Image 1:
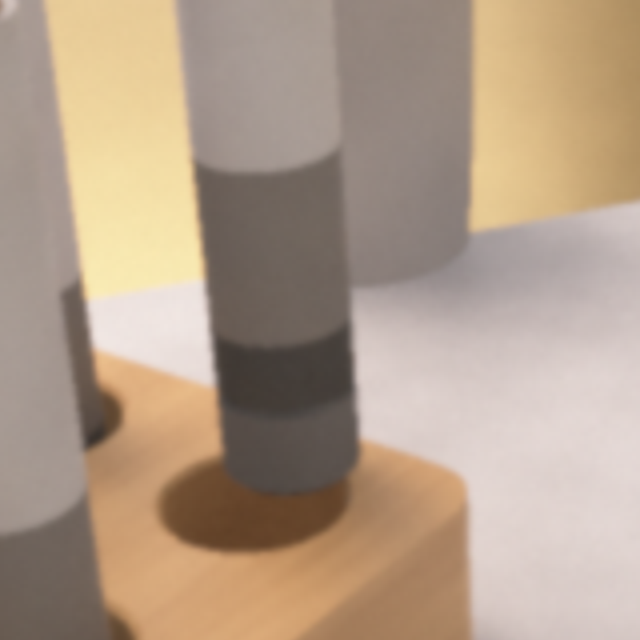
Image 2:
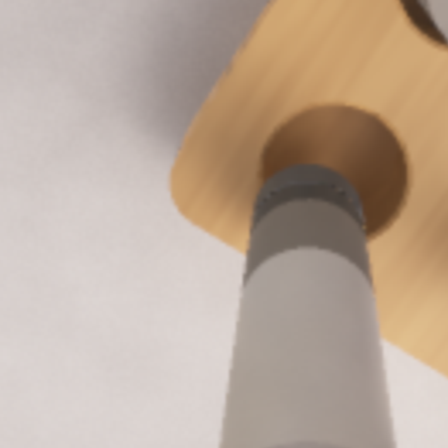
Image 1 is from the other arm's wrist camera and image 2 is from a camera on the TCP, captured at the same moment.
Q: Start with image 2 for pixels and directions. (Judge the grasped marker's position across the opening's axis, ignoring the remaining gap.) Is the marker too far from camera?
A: Yes

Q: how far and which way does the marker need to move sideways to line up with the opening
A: 5 mm right

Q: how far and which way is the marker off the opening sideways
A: 5 mm left
